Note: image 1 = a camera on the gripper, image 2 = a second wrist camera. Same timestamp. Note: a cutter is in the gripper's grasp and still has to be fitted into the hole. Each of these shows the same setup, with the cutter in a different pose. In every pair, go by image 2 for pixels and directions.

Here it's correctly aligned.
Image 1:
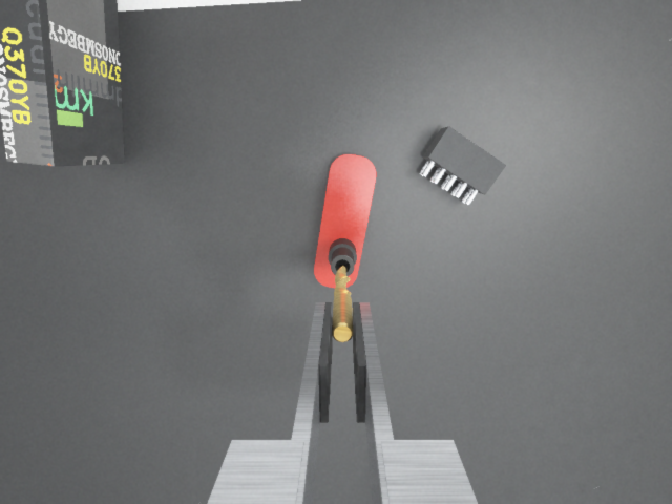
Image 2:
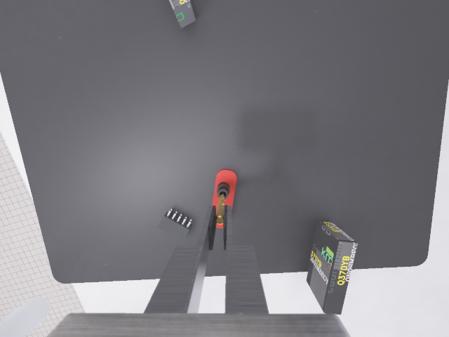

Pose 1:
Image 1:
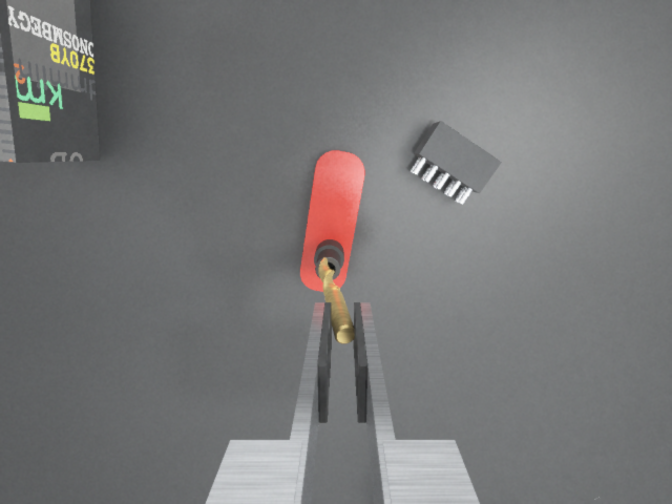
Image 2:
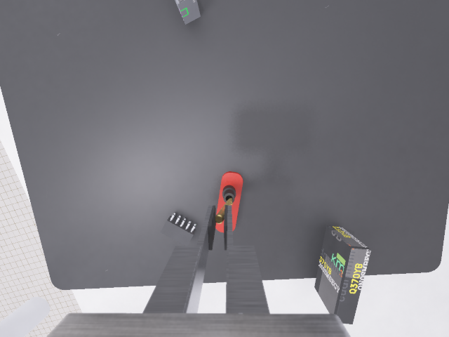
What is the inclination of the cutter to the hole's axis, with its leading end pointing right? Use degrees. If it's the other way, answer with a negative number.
9
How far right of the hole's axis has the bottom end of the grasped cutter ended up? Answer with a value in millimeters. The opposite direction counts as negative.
1.9
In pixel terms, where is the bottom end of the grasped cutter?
(230, 201)
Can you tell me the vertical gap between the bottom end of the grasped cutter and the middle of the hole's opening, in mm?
0.5 mm

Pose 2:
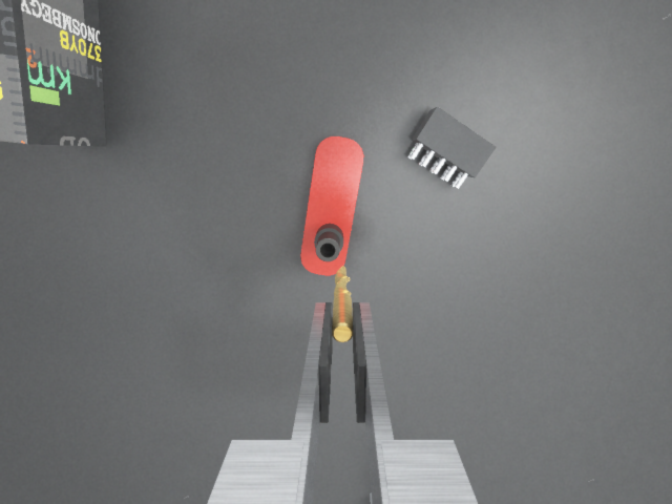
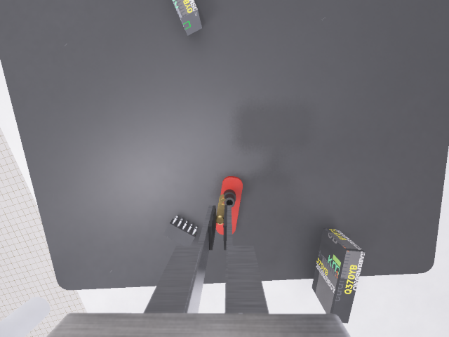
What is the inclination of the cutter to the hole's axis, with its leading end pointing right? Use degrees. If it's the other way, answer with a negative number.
0
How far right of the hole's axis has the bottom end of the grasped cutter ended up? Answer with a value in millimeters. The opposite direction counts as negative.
-8.6
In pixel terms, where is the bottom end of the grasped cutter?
(222, 197)
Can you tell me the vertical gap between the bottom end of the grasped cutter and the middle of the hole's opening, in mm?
8.1 mm
